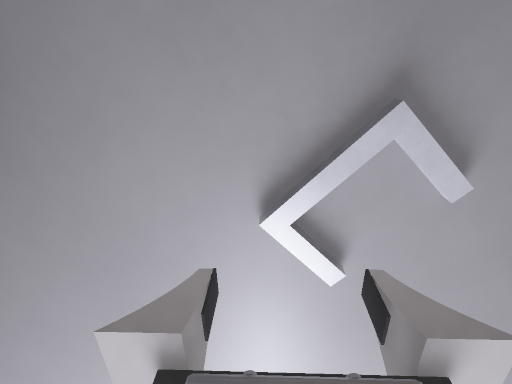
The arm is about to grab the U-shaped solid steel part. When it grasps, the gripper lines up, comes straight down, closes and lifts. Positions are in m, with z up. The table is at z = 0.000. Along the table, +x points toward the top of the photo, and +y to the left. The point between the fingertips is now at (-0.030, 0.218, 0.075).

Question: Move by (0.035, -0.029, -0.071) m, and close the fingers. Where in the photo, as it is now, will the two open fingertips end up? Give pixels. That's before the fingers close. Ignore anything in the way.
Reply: (272, 173) and (382, 172)

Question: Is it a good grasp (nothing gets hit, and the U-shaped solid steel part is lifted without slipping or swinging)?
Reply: Yes

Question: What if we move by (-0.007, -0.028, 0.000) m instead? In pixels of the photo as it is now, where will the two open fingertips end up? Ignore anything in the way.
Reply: (269, 292) and (414, 294)

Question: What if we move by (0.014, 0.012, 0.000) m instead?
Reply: (193, 258) and (343, 259)

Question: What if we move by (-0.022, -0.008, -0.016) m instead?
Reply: (236, 290) and (362, 291)
